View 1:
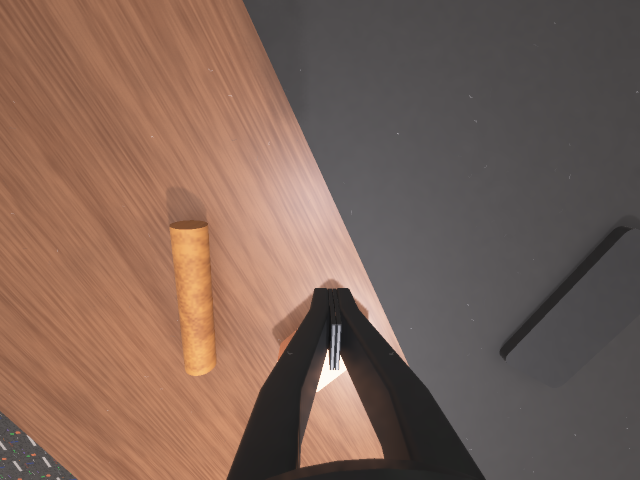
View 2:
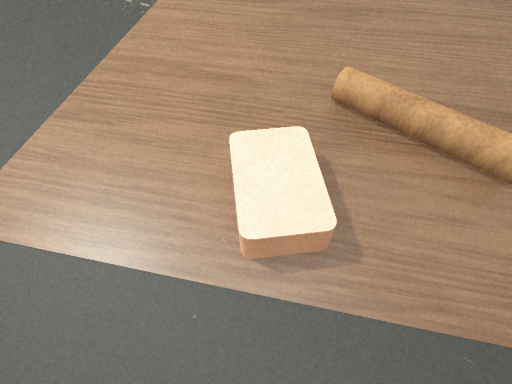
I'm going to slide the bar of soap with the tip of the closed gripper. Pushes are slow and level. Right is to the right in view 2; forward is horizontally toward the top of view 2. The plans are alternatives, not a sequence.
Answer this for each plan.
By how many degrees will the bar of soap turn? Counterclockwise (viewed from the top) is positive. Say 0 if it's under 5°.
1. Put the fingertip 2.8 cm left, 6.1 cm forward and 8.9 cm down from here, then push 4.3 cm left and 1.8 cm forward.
34
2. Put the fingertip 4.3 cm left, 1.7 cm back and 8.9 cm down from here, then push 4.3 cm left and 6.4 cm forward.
-11
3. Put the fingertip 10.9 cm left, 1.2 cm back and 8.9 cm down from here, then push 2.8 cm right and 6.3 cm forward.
0
